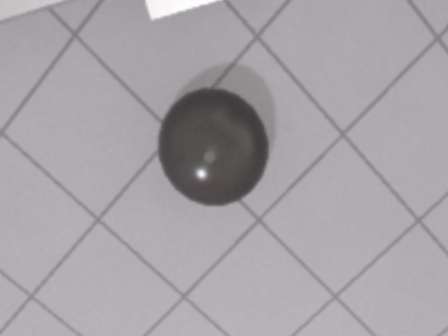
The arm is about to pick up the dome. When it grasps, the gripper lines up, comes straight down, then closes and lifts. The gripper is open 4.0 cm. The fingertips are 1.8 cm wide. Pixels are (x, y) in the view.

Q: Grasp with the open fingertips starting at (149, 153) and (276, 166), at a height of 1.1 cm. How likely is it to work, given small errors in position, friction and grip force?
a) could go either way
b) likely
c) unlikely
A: a
